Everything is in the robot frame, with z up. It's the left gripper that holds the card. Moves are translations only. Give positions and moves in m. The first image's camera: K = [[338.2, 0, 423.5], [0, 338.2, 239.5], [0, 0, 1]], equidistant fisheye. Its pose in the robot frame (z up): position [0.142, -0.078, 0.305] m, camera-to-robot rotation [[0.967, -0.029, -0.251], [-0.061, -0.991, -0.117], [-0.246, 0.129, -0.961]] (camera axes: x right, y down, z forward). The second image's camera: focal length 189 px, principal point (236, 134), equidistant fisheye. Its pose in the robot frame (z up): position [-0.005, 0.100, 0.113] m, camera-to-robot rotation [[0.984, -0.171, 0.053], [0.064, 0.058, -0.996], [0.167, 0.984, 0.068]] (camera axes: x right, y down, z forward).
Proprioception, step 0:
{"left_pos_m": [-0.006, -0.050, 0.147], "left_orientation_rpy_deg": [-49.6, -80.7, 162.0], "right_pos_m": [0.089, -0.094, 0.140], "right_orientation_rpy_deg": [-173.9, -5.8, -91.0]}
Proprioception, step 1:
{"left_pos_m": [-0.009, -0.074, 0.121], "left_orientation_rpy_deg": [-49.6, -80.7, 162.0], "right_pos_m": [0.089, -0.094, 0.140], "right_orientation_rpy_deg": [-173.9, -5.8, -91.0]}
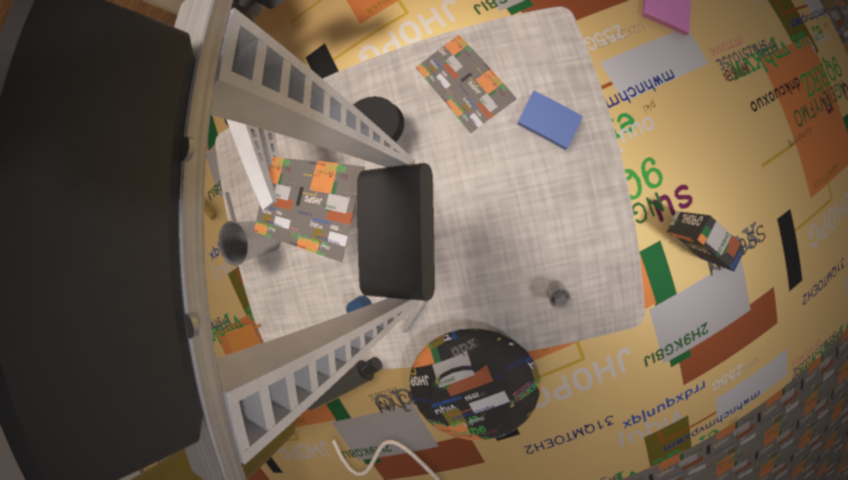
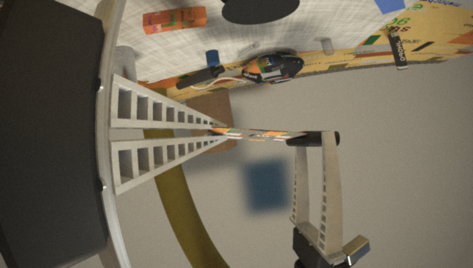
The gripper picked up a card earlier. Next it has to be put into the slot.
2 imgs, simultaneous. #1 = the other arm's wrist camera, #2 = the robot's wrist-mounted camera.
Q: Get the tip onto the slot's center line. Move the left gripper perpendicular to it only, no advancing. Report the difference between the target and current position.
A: [0.000, -0.009, 0.001]
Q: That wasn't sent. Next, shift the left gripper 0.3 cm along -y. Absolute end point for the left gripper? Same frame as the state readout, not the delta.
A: [-0.009, -0.077, 0.121]
